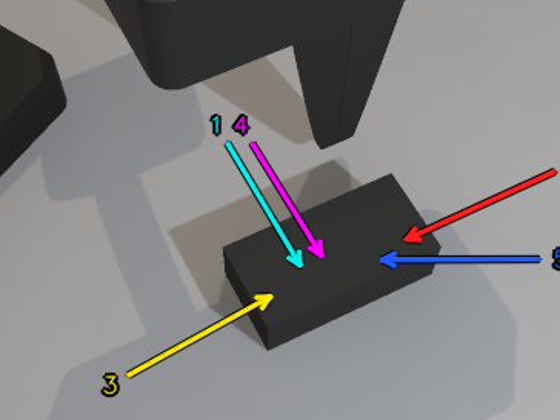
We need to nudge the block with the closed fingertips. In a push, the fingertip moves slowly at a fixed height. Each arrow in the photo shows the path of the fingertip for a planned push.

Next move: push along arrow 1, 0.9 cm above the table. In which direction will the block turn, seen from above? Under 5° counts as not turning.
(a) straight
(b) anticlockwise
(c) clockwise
b
